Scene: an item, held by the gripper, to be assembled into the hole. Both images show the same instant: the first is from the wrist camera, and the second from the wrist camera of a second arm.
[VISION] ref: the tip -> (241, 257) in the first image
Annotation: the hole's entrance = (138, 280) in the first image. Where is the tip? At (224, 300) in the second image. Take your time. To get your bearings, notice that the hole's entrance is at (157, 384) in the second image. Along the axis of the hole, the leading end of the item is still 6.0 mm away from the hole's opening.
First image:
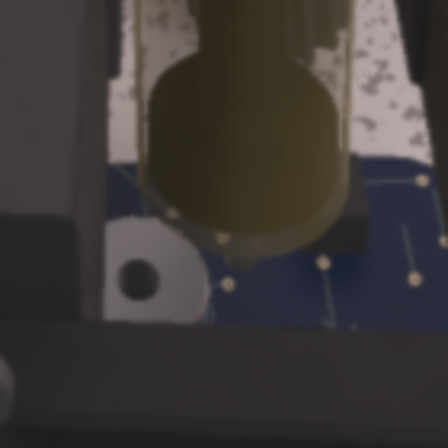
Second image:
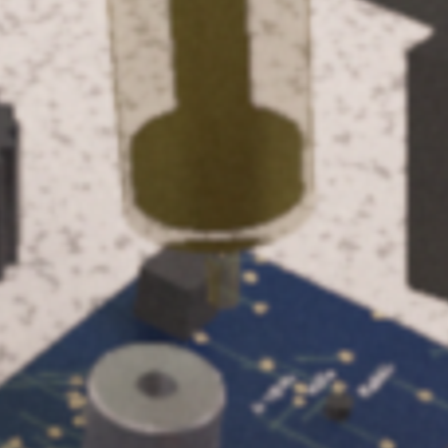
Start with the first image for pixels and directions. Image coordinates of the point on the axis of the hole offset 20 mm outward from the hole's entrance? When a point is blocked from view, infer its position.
(136, 173)
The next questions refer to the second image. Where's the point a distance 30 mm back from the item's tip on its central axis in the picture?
(211, 54)
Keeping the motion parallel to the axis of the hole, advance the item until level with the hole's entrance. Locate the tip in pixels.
(218, 343)
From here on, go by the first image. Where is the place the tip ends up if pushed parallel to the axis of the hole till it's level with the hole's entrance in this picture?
(239, 287)
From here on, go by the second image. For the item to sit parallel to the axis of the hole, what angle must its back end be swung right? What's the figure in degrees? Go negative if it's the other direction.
9
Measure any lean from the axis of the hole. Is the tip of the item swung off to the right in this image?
Yes.
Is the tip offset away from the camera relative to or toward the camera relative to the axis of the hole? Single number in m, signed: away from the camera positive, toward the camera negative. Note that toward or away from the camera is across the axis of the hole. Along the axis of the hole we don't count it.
0.0088
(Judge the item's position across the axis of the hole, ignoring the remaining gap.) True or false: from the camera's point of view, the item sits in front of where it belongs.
False
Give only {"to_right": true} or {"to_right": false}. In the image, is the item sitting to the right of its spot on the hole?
{"to_right": true}
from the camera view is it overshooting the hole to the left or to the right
to the right
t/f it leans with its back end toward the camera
false
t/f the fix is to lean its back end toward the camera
true
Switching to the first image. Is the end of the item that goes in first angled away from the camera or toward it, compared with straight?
toward
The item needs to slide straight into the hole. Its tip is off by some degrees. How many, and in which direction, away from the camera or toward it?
11 degrees, toward the camera.
